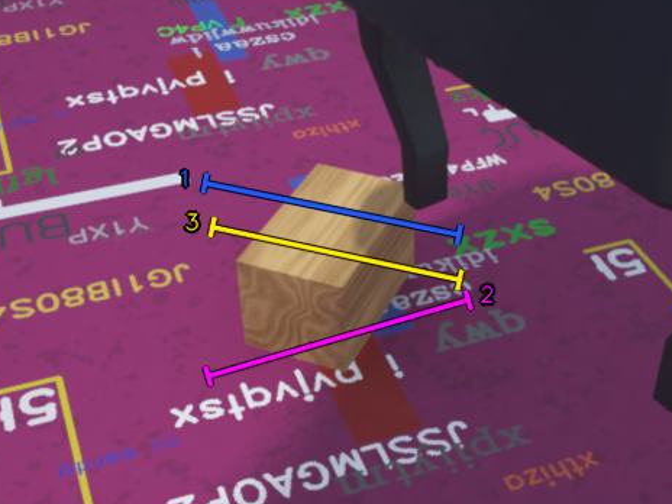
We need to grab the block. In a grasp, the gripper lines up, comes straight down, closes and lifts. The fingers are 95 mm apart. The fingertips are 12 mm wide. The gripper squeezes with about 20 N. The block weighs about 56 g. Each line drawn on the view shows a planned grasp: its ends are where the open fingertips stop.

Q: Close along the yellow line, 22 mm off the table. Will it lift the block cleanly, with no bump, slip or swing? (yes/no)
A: yes
